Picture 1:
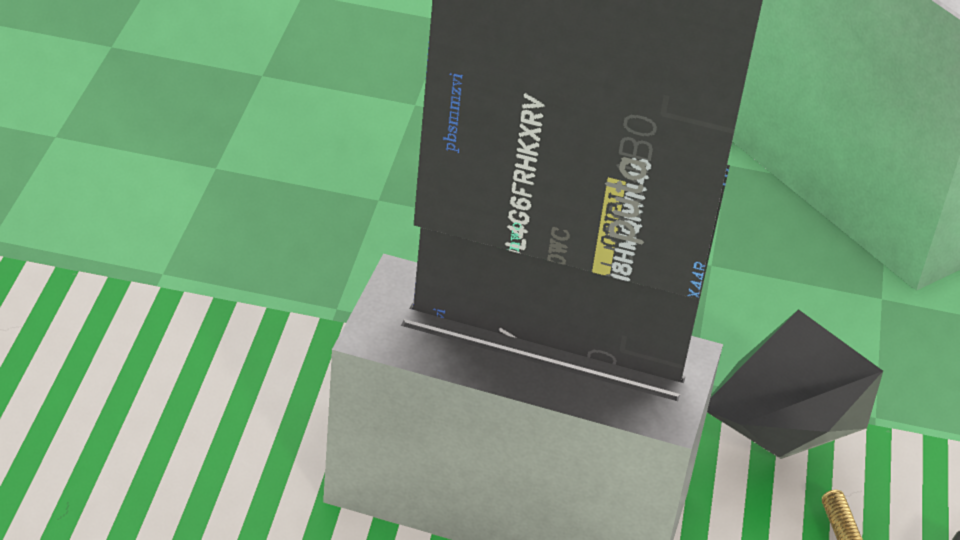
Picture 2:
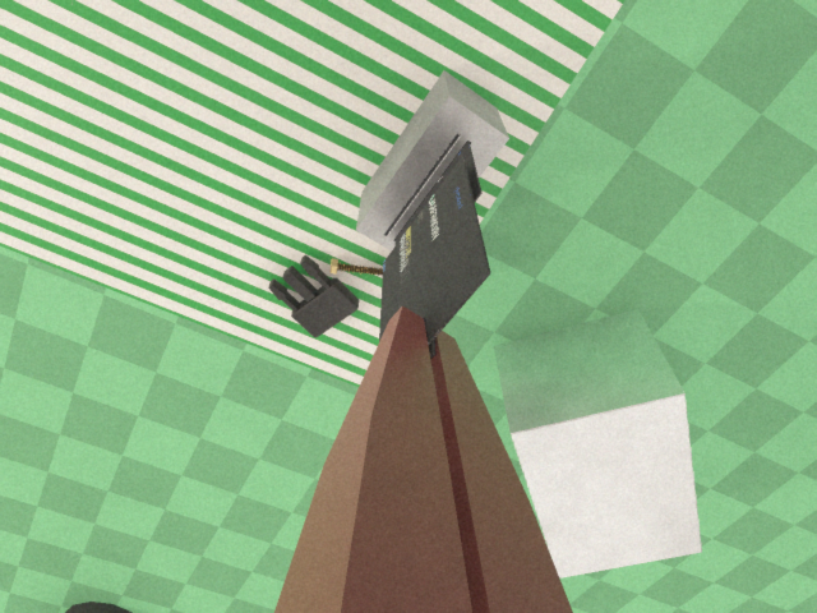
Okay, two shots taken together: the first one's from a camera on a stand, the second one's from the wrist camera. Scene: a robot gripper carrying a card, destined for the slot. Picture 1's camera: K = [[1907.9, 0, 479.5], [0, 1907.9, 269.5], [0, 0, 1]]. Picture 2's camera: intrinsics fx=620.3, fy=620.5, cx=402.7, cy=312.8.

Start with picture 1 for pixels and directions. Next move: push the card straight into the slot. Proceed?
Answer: Yes. It's lined up and straight, so push it straight in.
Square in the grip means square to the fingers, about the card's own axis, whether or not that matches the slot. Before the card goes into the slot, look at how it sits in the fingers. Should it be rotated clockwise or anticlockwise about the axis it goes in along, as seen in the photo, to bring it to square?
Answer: It should be rotated clockwise.
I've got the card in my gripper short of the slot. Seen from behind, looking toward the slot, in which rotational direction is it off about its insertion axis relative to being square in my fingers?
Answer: Counter-clockwise
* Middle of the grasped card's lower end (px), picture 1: [554, 261]
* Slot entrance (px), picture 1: [539, 359]
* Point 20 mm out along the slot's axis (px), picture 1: [551, 281]
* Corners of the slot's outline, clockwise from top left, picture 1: [410, 322], [672, 393], [671, 398], [407, 326]
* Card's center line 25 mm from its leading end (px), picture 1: [570, 152]
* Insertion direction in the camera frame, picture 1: [-0.09, 0.75, 0.65]
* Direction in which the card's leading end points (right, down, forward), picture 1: [-0.09, 0.76, 0.65]
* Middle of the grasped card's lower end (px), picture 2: [421, 212]
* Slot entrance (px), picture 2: [420, 187]
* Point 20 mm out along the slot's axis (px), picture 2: [421, 207]
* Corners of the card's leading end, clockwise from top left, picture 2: [459, 159], [461, 160], [387, 260], [385, 259]
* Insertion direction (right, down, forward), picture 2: [0.01, -0.56, 0.83]
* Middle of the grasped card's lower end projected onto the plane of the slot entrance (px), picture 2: [420, 187]
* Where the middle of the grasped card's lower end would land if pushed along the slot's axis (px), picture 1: [539, 359]
